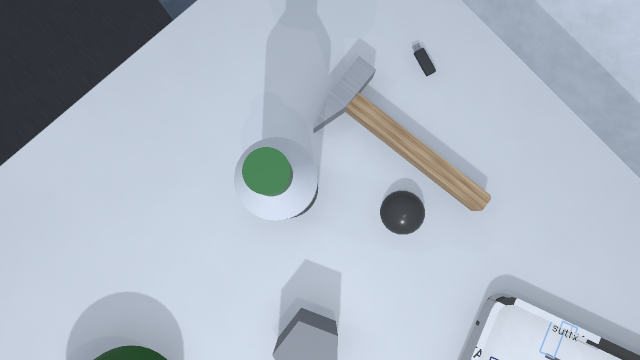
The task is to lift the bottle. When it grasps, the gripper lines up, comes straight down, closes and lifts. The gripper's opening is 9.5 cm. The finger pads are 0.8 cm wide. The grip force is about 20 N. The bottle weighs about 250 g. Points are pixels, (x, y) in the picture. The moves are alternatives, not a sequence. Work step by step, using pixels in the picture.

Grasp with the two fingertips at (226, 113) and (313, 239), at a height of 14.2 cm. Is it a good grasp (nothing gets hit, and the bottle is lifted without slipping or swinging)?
Way in: clear.
The fingers overlap it by 1.3 cm from their tips.
Width at the pads: 2.7 cm
Once gripped, the pads press on it head-on.
Weight: about 250 g
Center of mass: (282, 183), 0.1 cm horizontally from the middle of where it's gripped
The pads can hold that.
Answer: Yes.

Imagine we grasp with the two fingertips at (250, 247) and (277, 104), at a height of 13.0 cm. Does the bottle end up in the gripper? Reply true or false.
Way in: clear.
The fingers overlap it by 2.5 cm from their tips.
Width at the pads: 2.7 cm
Once gripped, the pads press on it about 5° from head-on.
Weight: about 250 g
Center of mass: (282, 183), 0.5 cm horizontally from the middle of where it's gripped
The pads can hold that.
Answer: true

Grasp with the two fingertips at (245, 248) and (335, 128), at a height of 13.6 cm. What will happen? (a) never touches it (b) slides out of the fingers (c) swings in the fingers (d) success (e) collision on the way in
Way in: clear.
The fingers overlap it by 1.9 cm from their tips.
They meet a corner or a slope.
That's too steep for friction to hold.
Answer: b

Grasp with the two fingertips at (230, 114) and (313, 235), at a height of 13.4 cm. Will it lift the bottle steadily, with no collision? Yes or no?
Way in: clear.
The fingers overlap it by 2.1 cm from their tips.
Width at the pads: 2.7 cm
Once gripped, the pads press on it head-on.
Weight: about 250 g
Center of mass: (282, 183), 0.1 cm horizontally from the middle of where it's gripped
The pads can hold that.
Answer: Yes

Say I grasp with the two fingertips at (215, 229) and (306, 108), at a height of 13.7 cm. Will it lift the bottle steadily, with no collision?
Way in: clear.
The fingers overlap it by 1.7 cm from their tips.
Width at the pads: 2.6 cm
Once gripped, the pads press on it about 10° from head-on.
Weight: about 250 g
Center of mass: (282, 183), 0.7 cm horizontally from the middle of where it's gripped
The pads can hold that.
Answer: Yes
